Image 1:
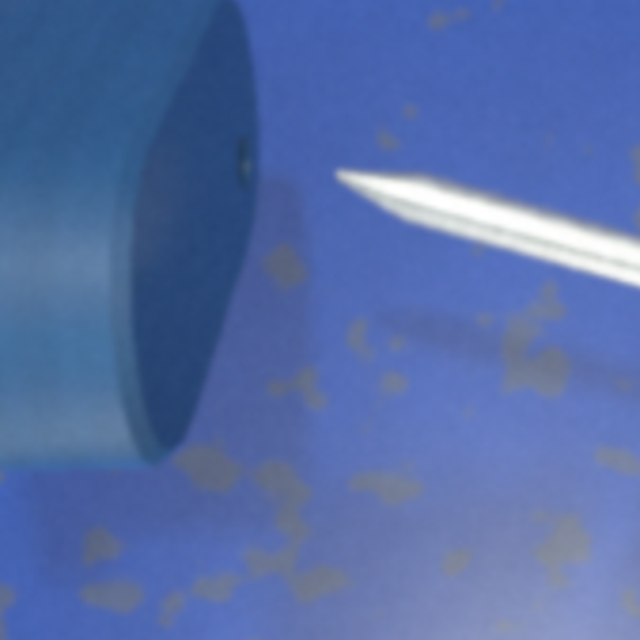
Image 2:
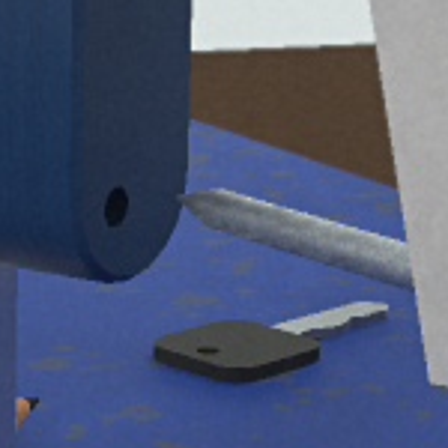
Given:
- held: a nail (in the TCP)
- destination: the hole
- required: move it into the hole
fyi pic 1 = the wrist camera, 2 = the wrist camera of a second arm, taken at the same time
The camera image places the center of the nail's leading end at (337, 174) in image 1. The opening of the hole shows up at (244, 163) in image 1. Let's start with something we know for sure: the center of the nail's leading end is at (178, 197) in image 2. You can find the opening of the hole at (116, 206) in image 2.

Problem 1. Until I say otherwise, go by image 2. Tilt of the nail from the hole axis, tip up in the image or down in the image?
up
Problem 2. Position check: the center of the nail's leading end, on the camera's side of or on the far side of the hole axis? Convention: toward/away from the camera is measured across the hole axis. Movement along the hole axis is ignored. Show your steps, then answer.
Image 2: tip at (178, 197), hole at (116, 206)
Image 1: tip at (337, 174), hole at (244, 163)
Let g be the gap along the axis, d the offset away from image 2's camera, and s the offset downward in image 2
s ≈ -2.1 mm
In image 2 it looks 6.4 mm out along the axis: 0.85 g + 0.53 d = 6.4
In image 1 it looks 1.1 mm across the axis (down is positive): -0.98 d - 0.22 s = 1.1
Solving: g = 7.9 mm, d = -0.7 mm
Answer: camera's side
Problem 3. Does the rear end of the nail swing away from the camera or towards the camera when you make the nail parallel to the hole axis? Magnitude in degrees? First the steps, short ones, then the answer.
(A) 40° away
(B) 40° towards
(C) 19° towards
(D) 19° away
If it were straight, the nail would be seen about 60° from end-on
It's seen about 41° from end-on
Its rear end leans 60 - 41 = 19° towards the camera, so its tip points away from the camera
Answer: D
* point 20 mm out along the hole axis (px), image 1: (482, 158)
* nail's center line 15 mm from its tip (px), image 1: (509, 223)
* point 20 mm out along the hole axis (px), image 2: (275, 231)
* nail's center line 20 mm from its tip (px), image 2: (301, 234)
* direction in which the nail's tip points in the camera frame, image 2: [-0.72, -0.16, 0.68]
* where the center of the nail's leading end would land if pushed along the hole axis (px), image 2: (116, 188)
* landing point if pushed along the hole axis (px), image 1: (239, 176)
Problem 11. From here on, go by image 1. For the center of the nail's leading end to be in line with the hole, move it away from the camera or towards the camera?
away
